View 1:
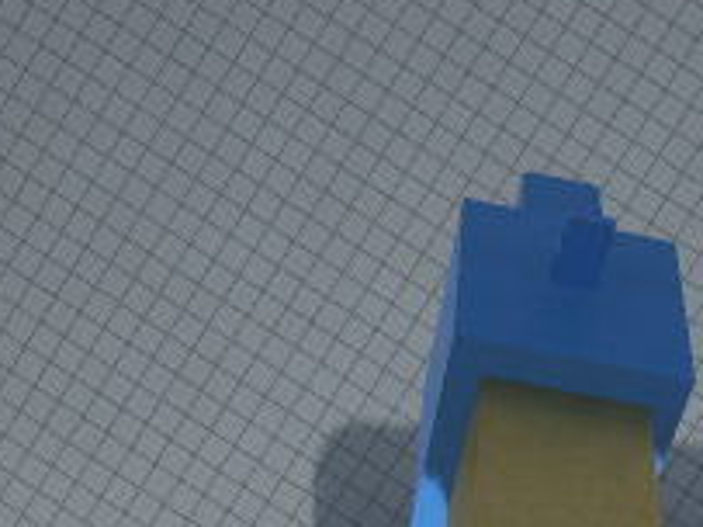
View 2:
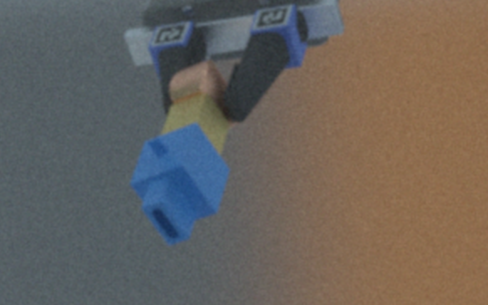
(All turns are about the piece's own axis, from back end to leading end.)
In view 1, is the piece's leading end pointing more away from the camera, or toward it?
away

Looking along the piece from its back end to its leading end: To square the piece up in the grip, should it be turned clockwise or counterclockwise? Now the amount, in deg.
counterclockwise, 14.1 deg
